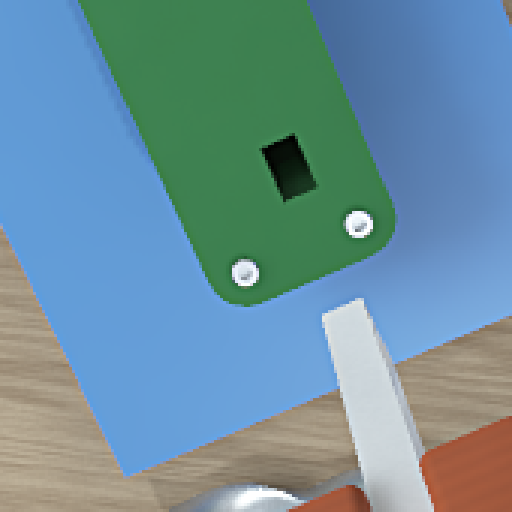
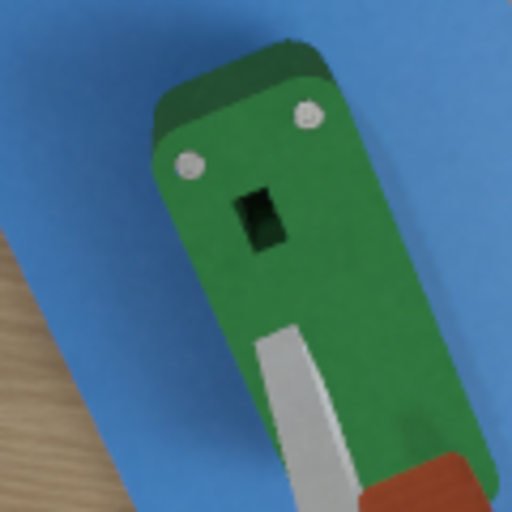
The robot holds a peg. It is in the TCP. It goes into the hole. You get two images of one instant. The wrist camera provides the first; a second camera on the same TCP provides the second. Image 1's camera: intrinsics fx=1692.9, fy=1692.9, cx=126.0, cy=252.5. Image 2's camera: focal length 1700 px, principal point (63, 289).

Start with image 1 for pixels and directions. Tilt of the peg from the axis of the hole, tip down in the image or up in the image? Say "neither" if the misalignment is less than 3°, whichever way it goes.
neither

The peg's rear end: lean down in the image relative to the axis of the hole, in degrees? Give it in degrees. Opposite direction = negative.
0.8

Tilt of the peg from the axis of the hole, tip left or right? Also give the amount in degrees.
1.6° right

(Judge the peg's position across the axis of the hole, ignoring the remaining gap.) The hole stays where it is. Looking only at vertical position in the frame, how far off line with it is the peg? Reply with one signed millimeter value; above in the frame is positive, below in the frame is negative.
-3 mm

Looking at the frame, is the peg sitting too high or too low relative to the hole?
Too low
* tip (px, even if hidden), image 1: (356, 337)
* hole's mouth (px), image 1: (289, 167)
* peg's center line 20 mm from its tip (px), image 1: (379, 410)
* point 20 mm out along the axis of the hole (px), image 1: (304, 203)
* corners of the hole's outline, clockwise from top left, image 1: (260, 148), (294, 133), (318, 187), (284, 201)
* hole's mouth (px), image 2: (260, 220)
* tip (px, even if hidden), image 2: (289, 363)
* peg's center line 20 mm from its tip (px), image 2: (311, 435)
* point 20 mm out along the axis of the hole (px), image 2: (269, 261)
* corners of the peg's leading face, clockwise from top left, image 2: (260, 342), (292, 328), (318, 384), (287, 398)
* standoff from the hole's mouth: 66 mm
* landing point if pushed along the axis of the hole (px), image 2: (255, 201)
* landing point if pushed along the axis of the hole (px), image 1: (294, 186)
